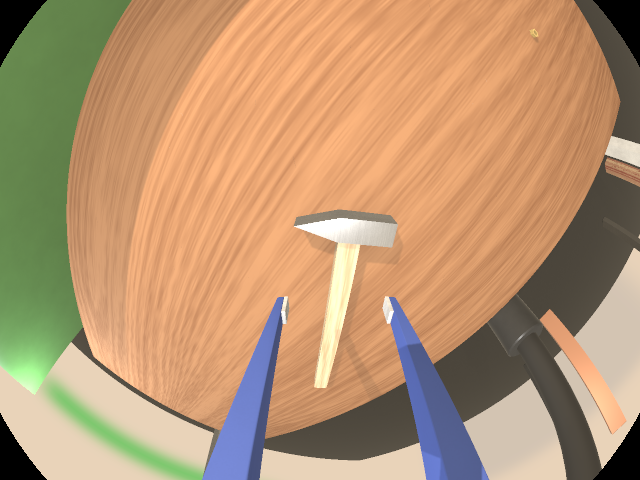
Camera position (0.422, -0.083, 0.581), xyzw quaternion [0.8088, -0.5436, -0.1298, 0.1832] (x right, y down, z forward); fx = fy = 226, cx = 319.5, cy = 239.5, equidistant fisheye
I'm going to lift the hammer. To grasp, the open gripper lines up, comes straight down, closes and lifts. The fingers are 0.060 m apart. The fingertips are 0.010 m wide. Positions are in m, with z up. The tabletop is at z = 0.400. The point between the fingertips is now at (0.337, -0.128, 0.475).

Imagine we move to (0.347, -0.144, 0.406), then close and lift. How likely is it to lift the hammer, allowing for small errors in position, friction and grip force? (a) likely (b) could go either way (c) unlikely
b

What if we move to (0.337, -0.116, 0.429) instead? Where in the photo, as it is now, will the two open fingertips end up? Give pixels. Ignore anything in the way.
(281, 258) and (357, 259)

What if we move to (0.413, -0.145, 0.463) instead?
(366, 196) and (459, 202)

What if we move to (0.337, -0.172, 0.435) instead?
(346, 285) and (415, 283)

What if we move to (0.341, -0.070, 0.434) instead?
(226, 236) and (304, 237)
